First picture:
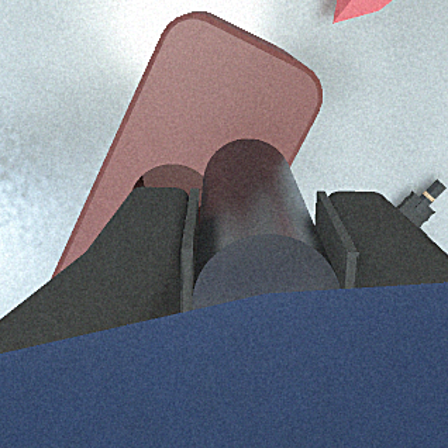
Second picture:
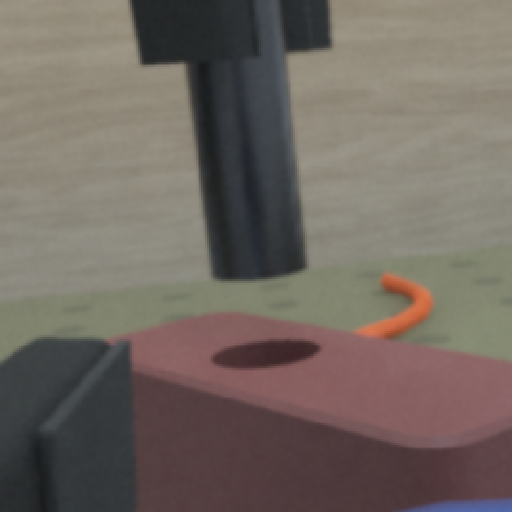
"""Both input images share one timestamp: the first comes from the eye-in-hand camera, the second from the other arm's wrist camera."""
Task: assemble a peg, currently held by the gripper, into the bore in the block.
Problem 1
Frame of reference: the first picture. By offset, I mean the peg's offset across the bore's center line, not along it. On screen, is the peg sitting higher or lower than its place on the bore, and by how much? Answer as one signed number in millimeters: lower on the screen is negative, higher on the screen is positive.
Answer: +7.1 mm

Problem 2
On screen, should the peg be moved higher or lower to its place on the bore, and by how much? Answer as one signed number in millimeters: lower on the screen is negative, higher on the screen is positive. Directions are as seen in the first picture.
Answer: -7.1 mm

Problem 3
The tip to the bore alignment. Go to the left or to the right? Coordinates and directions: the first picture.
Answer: left

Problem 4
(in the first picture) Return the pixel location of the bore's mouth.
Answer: (172,207)

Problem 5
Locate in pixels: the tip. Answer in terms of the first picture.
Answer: (247,182)

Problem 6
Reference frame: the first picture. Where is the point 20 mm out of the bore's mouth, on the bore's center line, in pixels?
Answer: (165,237)

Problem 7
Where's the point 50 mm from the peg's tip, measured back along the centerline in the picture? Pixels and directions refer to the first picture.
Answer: (262,277)

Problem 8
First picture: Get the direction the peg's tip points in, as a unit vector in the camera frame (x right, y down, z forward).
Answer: [0.01, -0.30, 0.95]

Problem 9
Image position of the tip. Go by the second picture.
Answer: (259,271)

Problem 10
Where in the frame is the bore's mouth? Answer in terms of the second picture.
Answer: (266,353)

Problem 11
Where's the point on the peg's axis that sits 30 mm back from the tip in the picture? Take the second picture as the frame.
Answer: (237,80)

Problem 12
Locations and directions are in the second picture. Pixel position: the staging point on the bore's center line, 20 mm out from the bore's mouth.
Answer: (251,222)

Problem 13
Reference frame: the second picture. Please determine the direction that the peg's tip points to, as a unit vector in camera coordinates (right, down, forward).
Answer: [0.09, 0.95, 0.31]

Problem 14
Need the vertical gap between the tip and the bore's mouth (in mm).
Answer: 9.9 mm

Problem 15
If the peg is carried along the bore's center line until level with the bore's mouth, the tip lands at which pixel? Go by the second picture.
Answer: (266,330)

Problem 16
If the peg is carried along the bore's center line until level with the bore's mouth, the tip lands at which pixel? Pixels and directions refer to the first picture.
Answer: (245,171)
